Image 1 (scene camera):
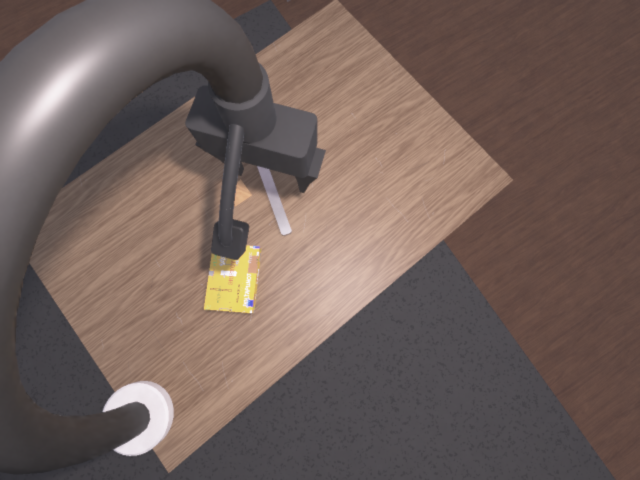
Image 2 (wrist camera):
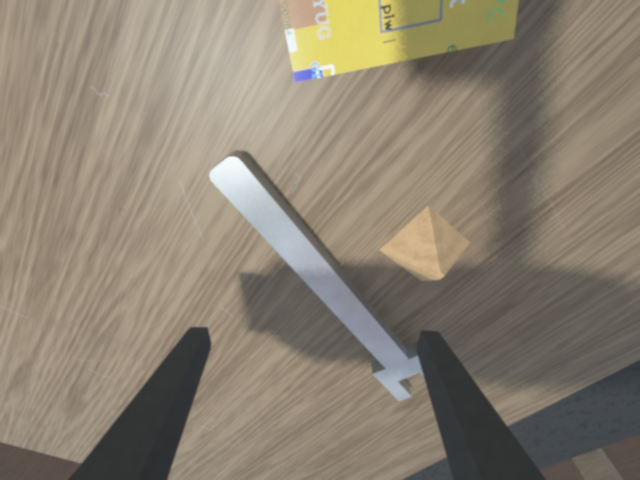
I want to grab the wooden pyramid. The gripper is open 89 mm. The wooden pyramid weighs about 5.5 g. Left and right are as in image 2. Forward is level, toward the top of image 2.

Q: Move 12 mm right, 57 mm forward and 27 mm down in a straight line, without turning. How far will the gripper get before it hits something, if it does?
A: All the way
